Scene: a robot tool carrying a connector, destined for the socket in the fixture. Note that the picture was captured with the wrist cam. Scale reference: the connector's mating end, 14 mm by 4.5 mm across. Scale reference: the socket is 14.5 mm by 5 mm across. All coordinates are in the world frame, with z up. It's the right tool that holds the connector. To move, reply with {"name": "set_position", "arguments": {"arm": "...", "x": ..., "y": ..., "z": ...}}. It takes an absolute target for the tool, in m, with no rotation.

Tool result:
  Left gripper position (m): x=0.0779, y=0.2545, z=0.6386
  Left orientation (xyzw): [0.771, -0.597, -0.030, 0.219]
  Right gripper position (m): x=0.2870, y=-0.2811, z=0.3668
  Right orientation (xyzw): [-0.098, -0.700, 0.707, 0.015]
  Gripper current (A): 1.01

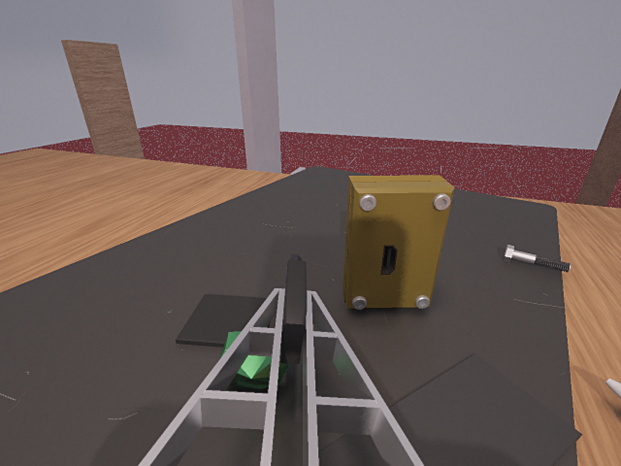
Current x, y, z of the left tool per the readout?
x=0.0779, y=0.2545, z=0.6386
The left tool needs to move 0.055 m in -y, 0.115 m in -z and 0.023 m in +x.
{"name": "set_position", "arguments": {"arm": "left", "x": 0.1009, "y": 0.1995, "z": 0.5236}}
